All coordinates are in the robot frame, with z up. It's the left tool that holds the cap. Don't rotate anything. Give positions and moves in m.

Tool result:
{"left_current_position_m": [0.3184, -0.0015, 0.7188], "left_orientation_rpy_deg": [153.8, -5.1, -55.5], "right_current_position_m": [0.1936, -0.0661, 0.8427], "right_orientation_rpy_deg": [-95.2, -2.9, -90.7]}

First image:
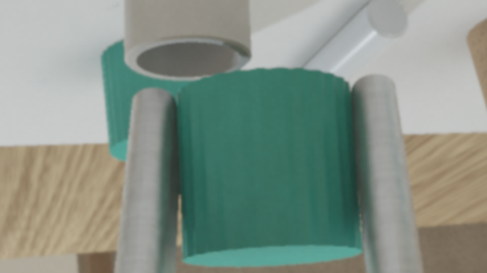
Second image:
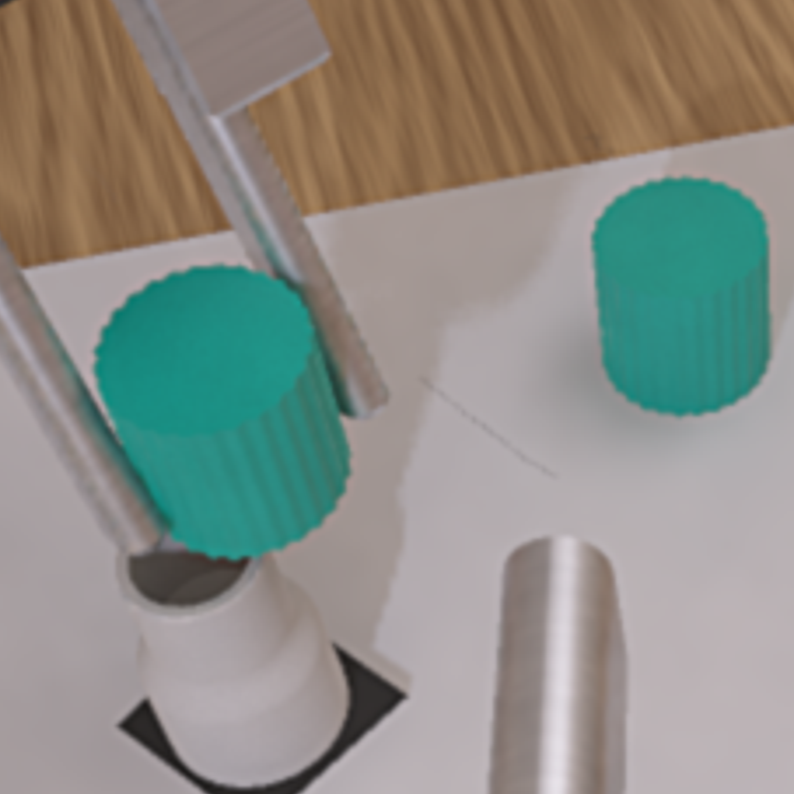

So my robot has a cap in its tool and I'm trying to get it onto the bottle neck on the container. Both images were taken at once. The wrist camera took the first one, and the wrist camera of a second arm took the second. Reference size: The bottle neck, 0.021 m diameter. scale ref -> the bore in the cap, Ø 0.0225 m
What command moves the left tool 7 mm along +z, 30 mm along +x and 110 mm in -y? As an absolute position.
[0.3484, -0.1115, 0.7258]
